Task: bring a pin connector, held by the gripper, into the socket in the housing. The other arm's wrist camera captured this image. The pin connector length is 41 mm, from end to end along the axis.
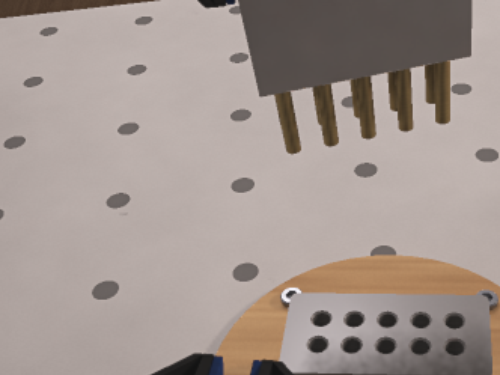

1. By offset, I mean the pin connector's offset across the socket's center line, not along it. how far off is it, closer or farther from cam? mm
farther, 23.1 mm
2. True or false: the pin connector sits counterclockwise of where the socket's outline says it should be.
True.
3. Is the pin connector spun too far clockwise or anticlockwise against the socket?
anticlockwise
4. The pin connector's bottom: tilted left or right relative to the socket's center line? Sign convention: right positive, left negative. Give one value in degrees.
2
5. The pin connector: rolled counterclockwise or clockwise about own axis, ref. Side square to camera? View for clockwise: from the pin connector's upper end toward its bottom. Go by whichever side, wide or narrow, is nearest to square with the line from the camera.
Counterclockwise
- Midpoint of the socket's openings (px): (386, 332)
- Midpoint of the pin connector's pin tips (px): (364, 124)
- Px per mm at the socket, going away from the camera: 3.2
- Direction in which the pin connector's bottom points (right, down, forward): [0.09, 0.64, 0.76]
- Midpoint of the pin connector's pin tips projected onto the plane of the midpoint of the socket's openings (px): (373, 264)
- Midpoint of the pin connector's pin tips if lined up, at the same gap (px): (379, 193)
